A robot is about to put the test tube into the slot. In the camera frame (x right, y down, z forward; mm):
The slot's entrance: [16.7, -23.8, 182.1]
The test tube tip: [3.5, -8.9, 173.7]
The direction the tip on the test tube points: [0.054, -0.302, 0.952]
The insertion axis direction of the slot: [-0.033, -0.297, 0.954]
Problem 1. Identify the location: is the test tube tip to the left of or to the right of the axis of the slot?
Left
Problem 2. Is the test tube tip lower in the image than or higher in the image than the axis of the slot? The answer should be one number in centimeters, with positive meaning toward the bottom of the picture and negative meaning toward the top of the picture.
1.2
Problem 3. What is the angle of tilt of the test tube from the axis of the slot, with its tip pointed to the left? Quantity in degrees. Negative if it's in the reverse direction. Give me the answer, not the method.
-5
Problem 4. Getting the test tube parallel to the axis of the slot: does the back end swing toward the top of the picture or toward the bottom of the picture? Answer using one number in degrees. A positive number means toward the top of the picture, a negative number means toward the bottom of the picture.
0
